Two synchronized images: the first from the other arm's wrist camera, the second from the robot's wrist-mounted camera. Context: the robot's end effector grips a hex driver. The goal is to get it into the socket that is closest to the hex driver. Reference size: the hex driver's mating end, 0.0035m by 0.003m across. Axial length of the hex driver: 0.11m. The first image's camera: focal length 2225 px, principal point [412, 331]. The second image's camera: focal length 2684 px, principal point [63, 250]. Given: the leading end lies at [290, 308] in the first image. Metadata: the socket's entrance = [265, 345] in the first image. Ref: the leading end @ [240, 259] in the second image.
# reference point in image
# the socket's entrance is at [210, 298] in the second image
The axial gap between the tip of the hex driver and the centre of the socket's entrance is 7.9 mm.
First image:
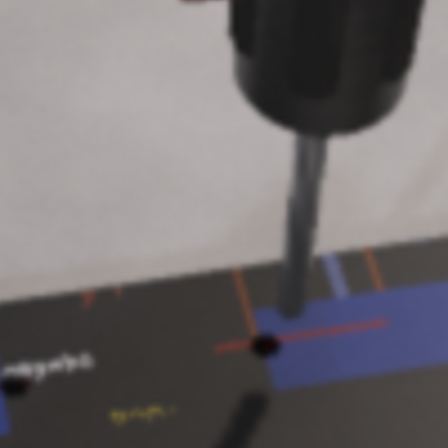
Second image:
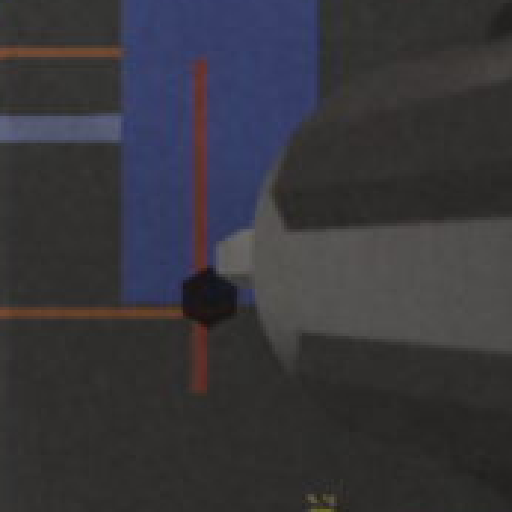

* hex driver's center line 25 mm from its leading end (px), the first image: [306, 182]
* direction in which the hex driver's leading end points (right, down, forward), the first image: [-0.11, 0.52, 0.84]
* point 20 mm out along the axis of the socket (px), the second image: [222, 304]
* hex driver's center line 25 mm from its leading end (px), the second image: [339, 257]
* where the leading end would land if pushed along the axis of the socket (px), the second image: [235, 259]
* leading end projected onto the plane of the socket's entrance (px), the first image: [288, 352]

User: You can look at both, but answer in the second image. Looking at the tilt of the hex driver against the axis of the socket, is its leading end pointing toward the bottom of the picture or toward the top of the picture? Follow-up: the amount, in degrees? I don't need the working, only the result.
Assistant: 0°

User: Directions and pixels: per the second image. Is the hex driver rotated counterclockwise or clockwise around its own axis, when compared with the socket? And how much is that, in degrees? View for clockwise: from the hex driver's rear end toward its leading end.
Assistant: 0°

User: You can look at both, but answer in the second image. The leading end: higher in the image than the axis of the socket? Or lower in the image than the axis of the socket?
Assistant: higher

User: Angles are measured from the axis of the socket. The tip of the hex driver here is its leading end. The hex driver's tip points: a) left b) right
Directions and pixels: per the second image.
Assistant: a

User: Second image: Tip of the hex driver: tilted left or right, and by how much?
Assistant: Left by 9°

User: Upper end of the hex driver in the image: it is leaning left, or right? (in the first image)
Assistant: right

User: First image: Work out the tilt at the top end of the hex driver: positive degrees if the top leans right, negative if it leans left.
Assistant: +3°
